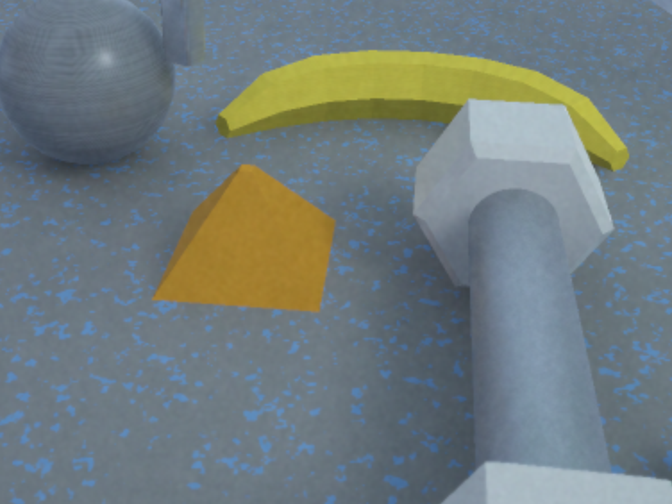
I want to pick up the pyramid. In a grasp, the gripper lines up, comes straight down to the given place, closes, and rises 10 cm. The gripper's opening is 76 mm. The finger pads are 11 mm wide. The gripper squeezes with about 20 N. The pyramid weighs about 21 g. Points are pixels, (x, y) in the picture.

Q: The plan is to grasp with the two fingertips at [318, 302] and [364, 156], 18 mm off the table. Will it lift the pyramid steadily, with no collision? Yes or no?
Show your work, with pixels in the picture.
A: Way in: clear.
Between the pads: nothing. They close 12 mm to the side of it.
Answer: No
